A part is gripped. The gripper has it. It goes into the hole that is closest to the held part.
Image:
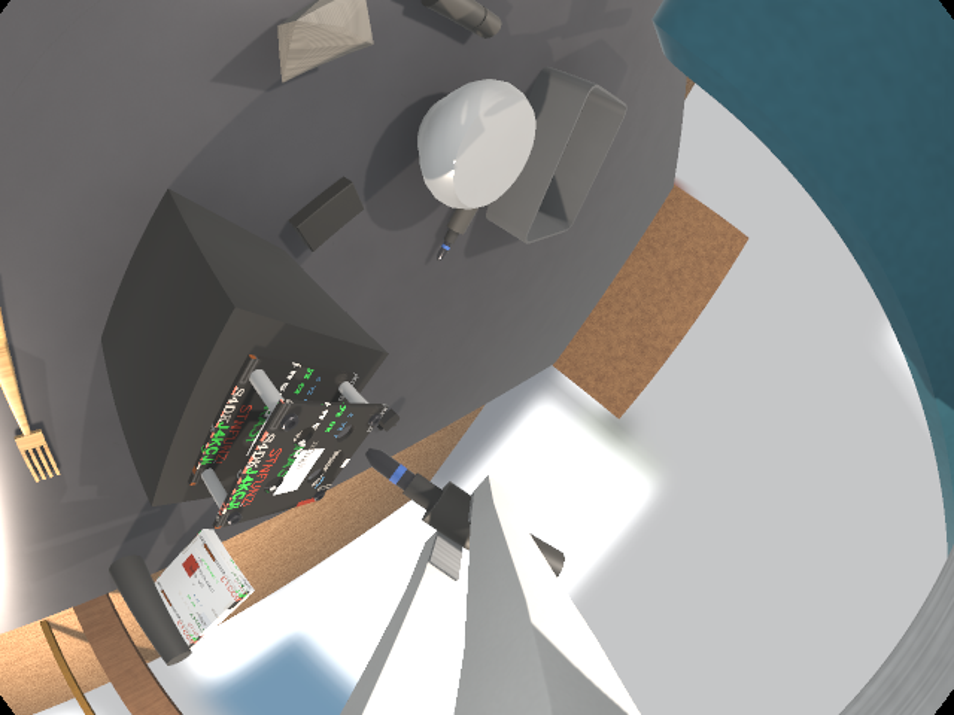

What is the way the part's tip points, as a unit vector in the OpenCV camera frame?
[-0.81, -0.58, 0.04]

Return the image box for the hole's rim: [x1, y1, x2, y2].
[337, 425, 354, 441]

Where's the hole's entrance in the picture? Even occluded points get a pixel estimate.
x=346, y=433

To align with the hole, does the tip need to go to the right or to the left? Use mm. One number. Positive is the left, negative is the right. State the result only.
1

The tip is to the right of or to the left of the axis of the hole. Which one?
Right

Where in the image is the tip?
x=367, y=451

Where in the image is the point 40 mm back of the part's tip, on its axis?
x=462, y=519

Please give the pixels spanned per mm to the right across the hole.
2.9

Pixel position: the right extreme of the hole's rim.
x=354, y=426

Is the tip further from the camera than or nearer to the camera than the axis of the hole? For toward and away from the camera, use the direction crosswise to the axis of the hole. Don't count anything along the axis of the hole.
Further

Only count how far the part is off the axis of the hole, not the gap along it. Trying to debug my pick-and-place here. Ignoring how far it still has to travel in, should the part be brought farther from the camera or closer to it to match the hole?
Closer

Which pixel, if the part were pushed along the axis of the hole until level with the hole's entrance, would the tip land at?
x=351, y=434

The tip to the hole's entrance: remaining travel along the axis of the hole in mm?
9 mm

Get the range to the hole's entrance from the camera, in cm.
12.7 cm

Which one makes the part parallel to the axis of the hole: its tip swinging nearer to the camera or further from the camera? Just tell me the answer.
Further

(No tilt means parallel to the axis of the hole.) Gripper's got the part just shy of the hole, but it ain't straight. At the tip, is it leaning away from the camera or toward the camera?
Toward

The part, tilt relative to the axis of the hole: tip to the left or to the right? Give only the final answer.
Left

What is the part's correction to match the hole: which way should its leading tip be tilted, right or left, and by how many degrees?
Right, 10 degrees

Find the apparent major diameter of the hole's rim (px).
22 px

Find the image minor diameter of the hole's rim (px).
9 px

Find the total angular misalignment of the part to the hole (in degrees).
15 degrees
